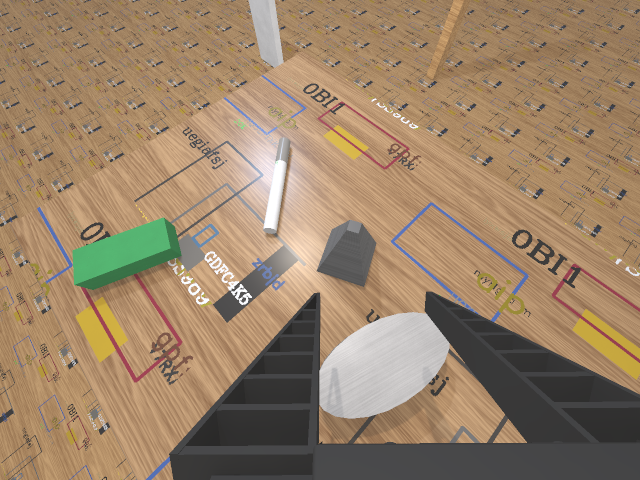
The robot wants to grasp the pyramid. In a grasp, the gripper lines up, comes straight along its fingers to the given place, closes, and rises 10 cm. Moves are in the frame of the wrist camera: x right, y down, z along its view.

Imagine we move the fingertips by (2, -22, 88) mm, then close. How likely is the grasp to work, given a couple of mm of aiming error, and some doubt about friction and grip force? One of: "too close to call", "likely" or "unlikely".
unlikely

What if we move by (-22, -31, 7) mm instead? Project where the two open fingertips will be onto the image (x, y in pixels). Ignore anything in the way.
(285, 251) and (386, 250)

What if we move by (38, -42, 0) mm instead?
(381, 234) and (487, 233)

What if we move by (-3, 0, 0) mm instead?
(315, 302) and (420, 301)

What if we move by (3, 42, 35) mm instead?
(324, 346) and (410, 345)
